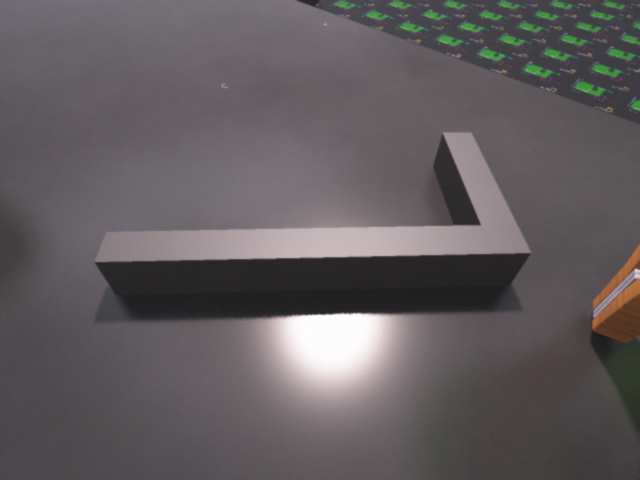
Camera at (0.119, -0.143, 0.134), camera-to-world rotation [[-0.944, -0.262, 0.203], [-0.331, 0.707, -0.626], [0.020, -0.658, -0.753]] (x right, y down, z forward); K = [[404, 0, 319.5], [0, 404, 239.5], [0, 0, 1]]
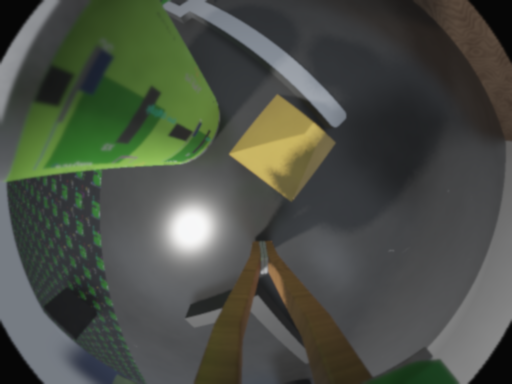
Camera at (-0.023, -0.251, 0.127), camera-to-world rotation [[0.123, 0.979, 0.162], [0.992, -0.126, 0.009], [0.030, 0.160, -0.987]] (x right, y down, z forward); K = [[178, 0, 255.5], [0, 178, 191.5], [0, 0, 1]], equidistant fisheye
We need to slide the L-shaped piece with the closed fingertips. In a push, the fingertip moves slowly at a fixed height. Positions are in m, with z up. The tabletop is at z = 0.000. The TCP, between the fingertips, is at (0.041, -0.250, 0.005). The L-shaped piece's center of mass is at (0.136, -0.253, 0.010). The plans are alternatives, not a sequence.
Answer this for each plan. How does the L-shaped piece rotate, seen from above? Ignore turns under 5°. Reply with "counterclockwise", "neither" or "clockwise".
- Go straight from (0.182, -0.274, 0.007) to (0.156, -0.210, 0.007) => counterclockwise
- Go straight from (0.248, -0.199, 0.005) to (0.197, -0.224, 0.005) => neither
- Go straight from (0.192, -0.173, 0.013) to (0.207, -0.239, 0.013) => clockwise
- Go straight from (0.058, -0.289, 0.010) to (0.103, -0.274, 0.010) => neither
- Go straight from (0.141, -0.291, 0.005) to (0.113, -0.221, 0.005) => clockwise
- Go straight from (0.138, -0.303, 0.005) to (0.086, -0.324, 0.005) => clockwise
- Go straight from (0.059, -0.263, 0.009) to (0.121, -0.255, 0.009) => neither
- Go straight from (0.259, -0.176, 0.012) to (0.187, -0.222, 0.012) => neither
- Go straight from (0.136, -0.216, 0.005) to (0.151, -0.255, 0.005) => clockwise
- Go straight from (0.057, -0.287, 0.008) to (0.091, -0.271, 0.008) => neither
